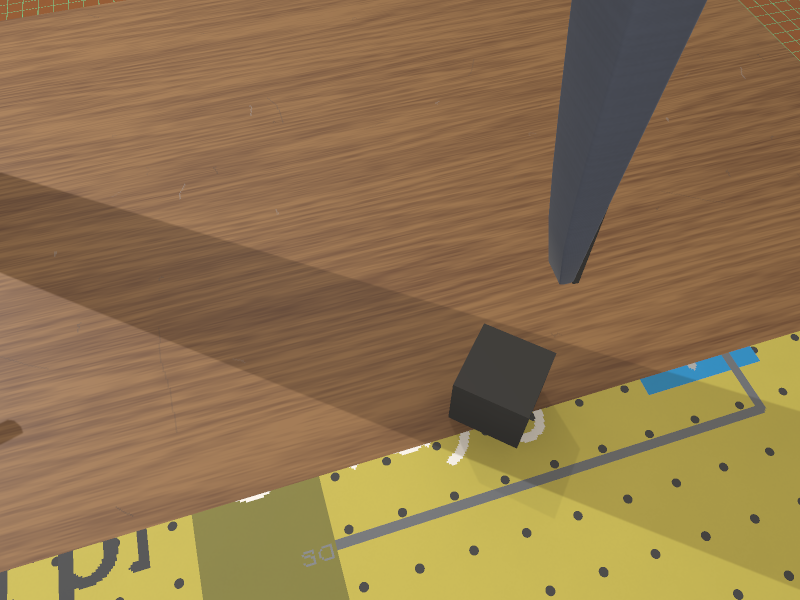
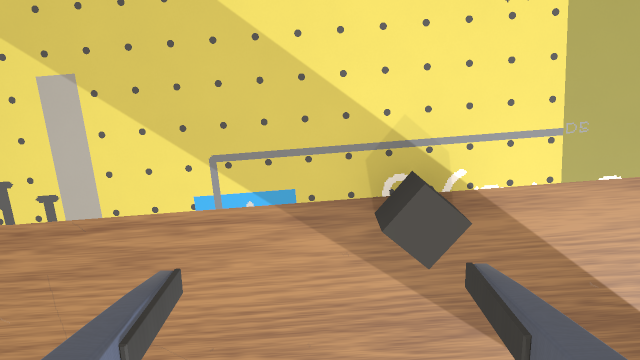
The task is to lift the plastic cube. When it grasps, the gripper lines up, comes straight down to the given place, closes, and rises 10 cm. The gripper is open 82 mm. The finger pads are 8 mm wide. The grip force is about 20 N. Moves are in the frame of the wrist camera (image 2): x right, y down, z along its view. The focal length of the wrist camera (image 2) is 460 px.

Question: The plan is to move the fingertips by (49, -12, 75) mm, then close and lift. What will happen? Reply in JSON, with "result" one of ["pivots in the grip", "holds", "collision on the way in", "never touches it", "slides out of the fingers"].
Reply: {"result": "holds"}

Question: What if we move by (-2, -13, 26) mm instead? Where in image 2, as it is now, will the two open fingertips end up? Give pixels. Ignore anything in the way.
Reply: (197, 225) and (435, 220)

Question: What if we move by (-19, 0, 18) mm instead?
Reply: (139, 268) and (388, 263)

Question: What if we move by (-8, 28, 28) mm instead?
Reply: (182, 342) and (415, 337)

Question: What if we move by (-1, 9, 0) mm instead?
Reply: (179, 312) and (462, 306)

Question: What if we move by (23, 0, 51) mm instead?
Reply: (276, 252) and (481, 248)

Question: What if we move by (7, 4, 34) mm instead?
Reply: (229, 271) and (454, 266)

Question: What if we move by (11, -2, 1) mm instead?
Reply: (220, 271) and (501, 265)
